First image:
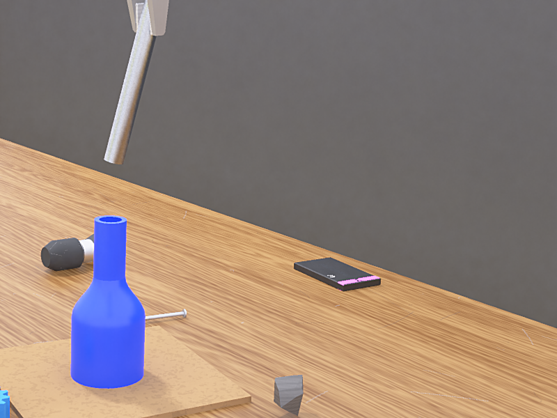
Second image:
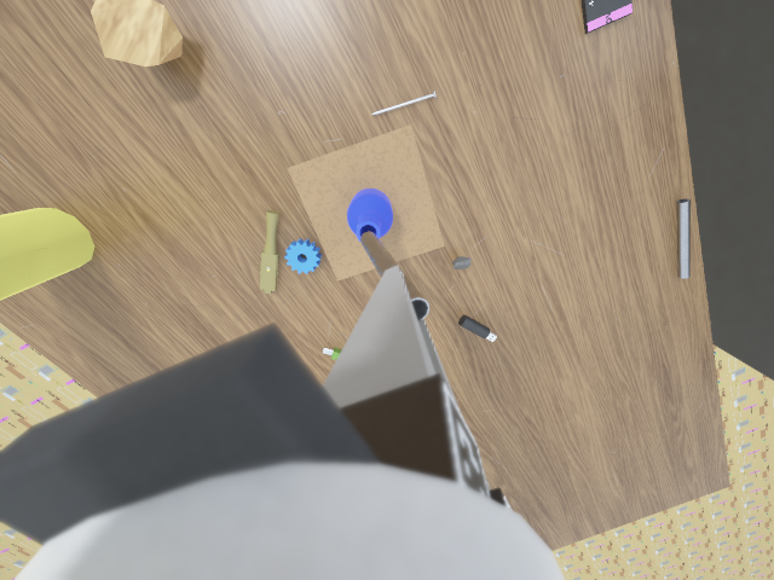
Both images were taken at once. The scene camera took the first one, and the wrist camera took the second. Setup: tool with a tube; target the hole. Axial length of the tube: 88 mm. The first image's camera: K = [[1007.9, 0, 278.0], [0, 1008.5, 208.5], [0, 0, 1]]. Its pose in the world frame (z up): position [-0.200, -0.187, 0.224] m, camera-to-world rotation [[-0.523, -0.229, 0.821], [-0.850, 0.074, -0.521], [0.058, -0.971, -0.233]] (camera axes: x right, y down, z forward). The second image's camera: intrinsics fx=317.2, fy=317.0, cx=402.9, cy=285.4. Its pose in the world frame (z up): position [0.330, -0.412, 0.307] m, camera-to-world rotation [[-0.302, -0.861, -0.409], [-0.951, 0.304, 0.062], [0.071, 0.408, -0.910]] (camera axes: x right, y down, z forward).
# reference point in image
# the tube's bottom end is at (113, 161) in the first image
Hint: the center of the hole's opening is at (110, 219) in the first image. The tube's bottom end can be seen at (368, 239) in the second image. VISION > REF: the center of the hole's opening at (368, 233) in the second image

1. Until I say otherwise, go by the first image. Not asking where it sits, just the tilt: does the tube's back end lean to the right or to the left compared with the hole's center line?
right
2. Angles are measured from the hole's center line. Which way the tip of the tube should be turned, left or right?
It should be turned to the right.
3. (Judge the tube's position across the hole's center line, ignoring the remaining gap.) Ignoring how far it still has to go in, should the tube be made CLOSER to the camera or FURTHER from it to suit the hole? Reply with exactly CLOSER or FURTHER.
CLOSER
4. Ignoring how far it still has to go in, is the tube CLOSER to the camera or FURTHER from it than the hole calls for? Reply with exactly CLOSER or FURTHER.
FURTHER
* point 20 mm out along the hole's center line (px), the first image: (111, 182)
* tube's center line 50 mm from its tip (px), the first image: (137, 68)
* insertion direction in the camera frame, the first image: [-0.06, 0.97, 0.23]
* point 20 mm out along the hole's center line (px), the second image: (367, 241)
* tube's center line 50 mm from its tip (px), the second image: (389, 271)
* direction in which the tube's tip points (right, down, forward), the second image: [-0.29, -0.42, 0.86]
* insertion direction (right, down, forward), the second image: [-0.07, -0.41, 0.91]
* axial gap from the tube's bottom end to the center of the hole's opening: 30.2 mm
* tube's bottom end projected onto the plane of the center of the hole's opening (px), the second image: (370, 227)
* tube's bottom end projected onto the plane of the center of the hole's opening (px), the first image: (112, 217)
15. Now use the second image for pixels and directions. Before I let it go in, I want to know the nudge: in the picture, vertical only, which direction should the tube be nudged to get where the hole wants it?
Down
